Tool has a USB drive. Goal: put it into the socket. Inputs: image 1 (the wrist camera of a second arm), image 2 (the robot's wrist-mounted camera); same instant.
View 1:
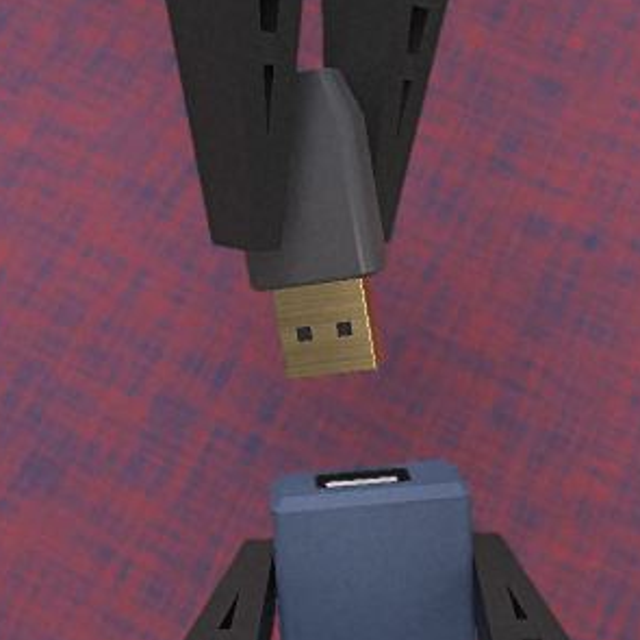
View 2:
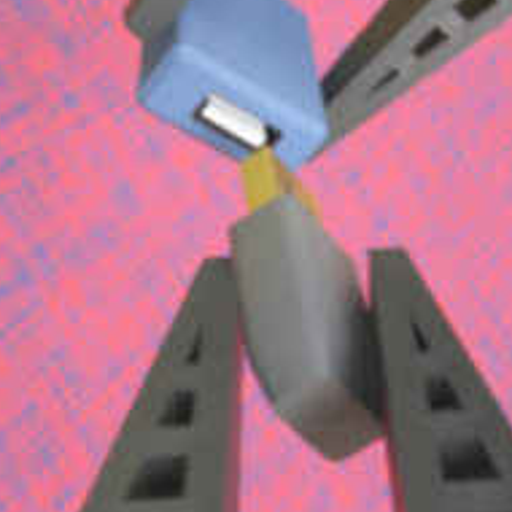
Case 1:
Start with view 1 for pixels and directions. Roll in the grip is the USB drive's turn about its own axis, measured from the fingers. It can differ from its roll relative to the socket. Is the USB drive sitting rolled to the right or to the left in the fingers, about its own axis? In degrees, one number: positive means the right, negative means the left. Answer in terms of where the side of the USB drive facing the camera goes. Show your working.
Across its tip, its midline runs from [292, 375] to [381, 365]
Square in the fingers, that would run from [305, 368] to [369, 372]
So it's rolled about 31° to the right
Answer: 31

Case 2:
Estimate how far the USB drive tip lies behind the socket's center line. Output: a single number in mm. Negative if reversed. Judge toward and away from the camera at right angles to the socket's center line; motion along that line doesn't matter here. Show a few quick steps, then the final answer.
View 1: tip at [336, 370], socket at [362, 478]
View 2: tip at [278, 181], socket at [237, 125]
Let g be the gap along the axis, d the offset away from view 1's camera, and s the offset to the right in view 1
s ≈ -2.7 mm
In view 1 it looks 13.6 mm out along the axis: 0.94 g + 0.34 d = 13.6
In view 2 it looks 4.9 mm across the axis (right is positive): -0.67 d - 0.74 s = 4.9
Solving: g = 16.0 mm, d = -4.3 mm
Answer: -4.3

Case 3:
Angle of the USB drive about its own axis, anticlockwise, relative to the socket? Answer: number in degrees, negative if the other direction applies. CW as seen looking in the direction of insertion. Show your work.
Across its tip, its midline runs from [292, 375] to [381, 365]
Matched to the socket, that would run from [290, 379] to [382, 362]
So it's rolled about 20° clockwise
Answer: -20

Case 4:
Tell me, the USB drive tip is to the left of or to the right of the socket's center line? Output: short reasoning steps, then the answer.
Tip at [336, 370], socket at [362, 478]
Gap along the axis ≈ 16.1 mm
Pushed straight in, it lands at [342, 491]
Its miss has a component of 20.1 px to the left
Scale that way ≈ 7.5 px/mm
Offset = 20.1 / 7.5 = 2.7 mm
Answer: Left

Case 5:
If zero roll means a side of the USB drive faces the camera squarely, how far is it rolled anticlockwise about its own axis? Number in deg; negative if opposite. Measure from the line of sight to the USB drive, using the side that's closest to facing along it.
-17

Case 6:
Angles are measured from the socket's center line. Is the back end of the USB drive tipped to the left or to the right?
left
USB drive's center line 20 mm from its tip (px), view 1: [309, 216]
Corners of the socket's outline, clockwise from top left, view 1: [316, 476], [404, 468], [409, 480], [318, 488]
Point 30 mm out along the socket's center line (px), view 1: [351, 258]
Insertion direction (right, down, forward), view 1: [0.04, 0.99, 0.15]
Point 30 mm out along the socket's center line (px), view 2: [243, 263]
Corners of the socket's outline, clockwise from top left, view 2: [211, 91], [282, 133], [262, 157], [191, 116]
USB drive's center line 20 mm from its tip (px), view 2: [303, 295]
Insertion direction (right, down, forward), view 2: [-0.09, -0.44, 0.89]
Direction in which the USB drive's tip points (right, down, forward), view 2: [-0.17, -0.51, 0.84]
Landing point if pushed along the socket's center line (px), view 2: [272, 114]
